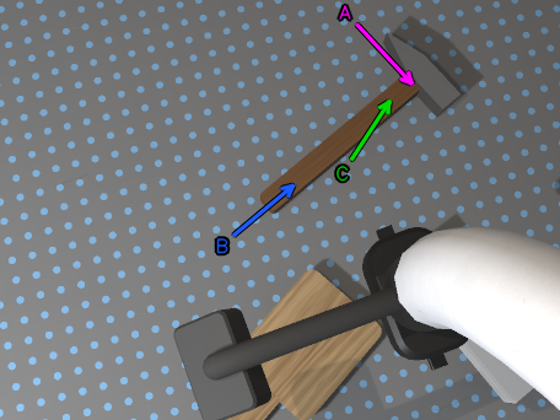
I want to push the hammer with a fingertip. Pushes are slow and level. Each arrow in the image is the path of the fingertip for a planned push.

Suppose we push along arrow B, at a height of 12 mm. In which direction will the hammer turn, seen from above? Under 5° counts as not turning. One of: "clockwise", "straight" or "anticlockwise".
straight
